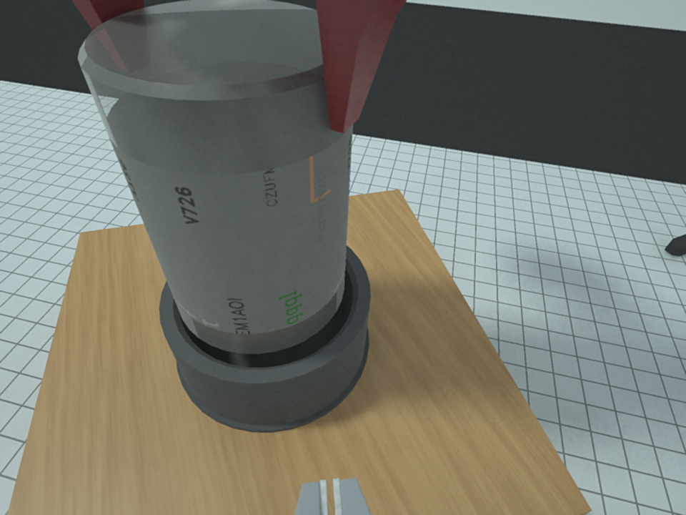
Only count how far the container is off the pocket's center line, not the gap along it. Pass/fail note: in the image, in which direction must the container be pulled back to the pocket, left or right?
Right
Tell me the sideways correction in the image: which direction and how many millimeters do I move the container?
Right, 2 mm
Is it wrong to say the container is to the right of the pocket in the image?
Yes
